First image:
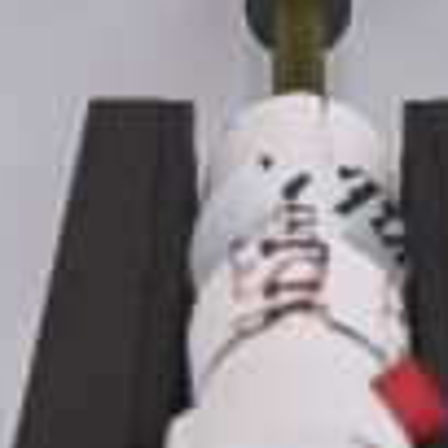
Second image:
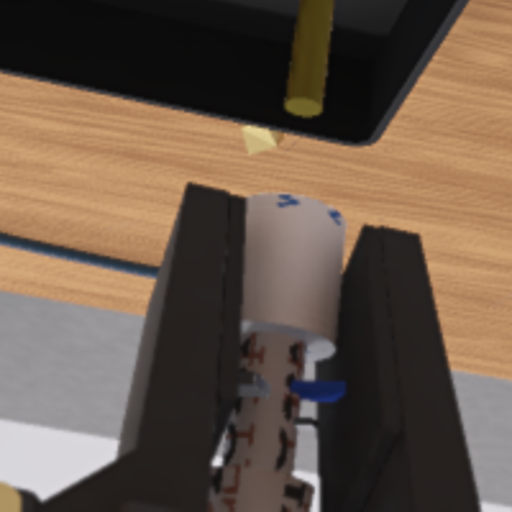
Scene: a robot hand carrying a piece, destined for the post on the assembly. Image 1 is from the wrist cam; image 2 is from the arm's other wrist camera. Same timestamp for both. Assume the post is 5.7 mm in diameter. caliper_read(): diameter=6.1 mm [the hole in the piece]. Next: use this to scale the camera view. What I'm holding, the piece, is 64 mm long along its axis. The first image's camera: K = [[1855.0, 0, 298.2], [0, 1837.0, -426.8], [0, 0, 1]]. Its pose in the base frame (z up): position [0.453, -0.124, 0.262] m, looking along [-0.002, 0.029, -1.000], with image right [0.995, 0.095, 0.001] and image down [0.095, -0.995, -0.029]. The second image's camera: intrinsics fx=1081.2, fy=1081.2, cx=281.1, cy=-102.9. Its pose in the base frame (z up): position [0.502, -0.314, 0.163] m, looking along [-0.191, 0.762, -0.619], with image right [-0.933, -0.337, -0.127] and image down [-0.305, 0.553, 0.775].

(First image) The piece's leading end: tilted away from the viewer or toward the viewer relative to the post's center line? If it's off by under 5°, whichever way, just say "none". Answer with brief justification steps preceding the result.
Leading end at [299, 189]
30 mm back along its center line: [299, 320]
If it were straight, that would be at [299, 320]
The difference has a component of 0.1 px away from the viewer
At about 14.49 px/mm, that's 0.1 / 14.49 = 0.0 mm
Its tail end leans asin(0.0 / 30) = 0° that way
Final answer: none

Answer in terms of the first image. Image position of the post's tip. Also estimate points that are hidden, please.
[298, 133]

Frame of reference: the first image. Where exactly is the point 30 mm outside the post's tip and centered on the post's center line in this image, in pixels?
[299, 237]

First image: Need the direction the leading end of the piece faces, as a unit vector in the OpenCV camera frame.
[0.00, 0.03, 1.00]

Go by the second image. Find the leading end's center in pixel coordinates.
[289, 216]

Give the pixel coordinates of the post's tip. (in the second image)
[303, 107]

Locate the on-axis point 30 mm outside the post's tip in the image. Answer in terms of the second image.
[278, 305]

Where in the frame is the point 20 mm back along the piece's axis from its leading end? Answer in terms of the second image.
[270, 361]

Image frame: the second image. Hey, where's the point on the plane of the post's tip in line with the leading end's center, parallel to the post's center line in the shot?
[303, 107]

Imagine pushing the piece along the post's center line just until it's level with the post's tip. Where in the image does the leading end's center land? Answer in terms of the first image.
[298, 133]
